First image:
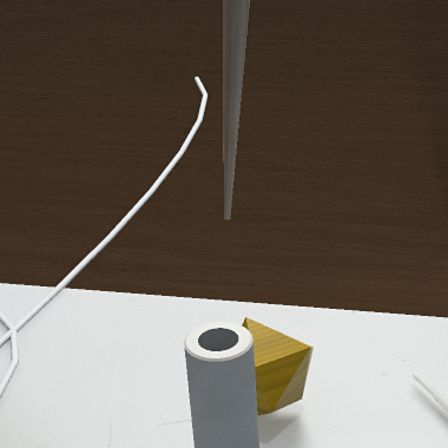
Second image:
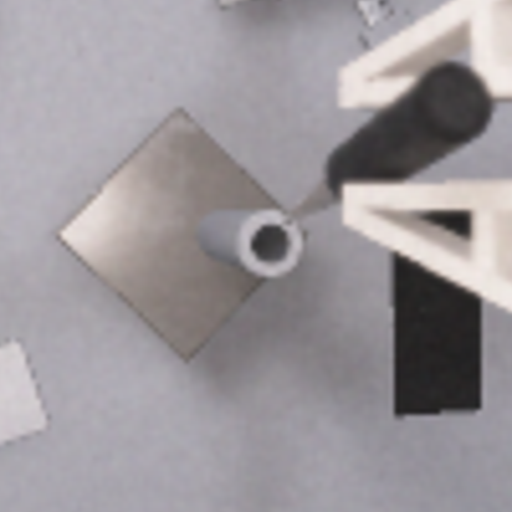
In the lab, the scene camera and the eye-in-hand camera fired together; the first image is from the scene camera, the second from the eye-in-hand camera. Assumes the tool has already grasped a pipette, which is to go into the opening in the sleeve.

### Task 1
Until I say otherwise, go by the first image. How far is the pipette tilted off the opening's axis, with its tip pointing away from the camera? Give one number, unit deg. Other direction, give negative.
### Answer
-4
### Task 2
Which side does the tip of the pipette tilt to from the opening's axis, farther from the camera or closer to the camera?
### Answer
closer
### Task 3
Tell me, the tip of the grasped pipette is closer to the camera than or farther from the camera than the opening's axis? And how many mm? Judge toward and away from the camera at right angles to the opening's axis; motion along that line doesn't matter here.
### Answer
farther, 3.0 mm
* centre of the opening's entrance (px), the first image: x=218, y=339
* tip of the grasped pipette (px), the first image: x=227, y=218
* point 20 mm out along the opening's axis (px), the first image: x=210, y=241
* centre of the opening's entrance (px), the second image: x=270, y=244
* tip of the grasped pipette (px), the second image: x=285, y=222
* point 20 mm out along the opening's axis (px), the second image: x=289, y=247
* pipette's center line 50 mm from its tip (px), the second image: x=347, y=179
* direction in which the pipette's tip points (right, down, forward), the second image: [0.02, 0.12, 0.99]
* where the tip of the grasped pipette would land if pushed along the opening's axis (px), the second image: x=265, y=220
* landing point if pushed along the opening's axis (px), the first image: x=234, y=328
